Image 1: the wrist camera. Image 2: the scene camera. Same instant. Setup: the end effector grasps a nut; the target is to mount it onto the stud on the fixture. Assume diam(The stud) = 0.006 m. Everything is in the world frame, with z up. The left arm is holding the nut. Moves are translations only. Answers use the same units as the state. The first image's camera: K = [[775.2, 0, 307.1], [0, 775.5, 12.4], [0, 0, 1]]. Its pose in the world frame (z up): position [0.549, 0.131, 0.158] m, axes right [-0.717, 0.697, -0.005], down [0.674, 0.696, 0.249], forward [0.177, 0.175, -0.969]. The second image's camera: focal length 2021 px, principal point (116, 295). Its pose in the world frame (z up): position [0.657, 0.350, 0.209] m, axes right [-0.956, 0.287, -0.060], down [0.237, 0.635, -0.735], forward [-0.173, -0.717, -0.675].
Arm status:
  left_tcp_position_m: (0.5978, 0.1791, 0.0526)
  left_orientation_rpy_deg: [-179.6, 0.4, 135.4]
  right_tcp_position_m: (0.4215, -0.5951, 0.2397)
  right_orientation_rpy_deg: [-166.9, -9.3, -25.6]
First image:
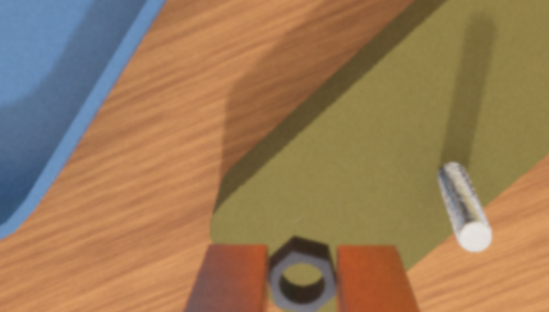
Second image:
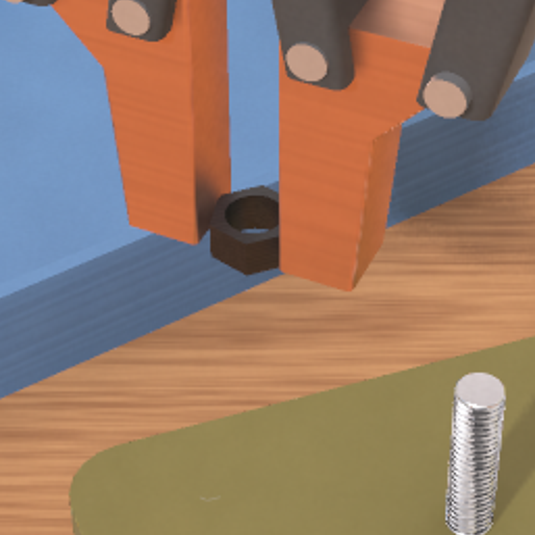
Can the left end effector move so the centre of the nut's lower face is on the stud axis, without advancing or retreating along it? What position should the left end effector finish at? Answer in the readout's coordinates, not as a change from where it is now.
(0.5778, 0.2004, 0.0526)
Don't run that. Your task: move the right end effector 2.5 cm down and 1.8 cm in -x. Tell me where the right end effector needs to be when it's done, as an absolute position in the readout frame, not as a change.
(0.4035, -0.5951, 0.2147)
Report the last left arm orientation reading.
[-179.6, 0.4, 135.4]
